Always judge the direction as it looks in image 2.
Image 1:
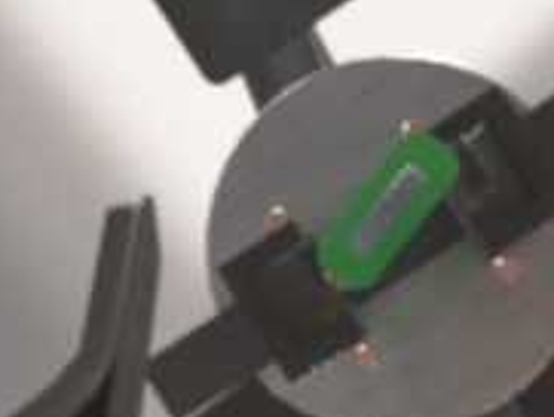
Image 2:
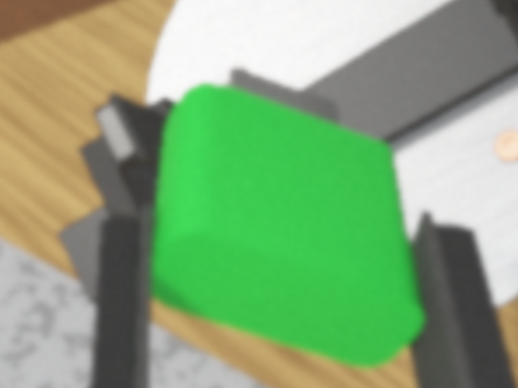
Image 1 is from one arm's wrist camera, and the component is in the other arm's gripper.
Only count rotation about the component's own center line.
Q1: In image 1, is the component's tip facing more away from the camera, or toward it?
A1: toward
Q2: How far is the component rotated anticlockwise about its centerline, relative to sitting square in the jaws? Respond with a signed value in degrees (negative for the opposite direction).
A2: -19.0
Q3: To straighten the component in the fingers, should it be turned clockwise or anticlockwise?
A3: anticlockwise
